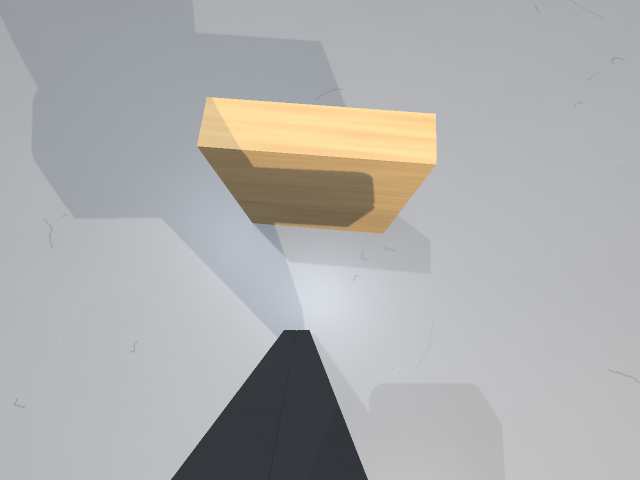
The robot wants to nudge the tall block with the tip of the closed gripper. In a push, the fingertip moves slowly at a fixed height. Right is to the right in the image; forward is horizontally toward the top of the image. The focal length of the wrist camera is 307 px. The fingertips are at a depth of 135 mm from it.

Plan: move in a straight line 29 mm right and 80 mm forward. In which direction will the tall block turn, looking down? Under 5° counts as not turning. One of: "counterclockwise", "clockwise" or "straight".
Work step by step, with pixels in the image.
The push goes from (297, 339) to (358, 173).
In the image, it goes mostly up.
The center of mass is at (318, 183). Projected to the push's height, it's at (318, 210).
The push's line passes right of the center of mass.
Pushing up, right of the center of mass, turns it counterclockwise.
Answer: counterclockwise
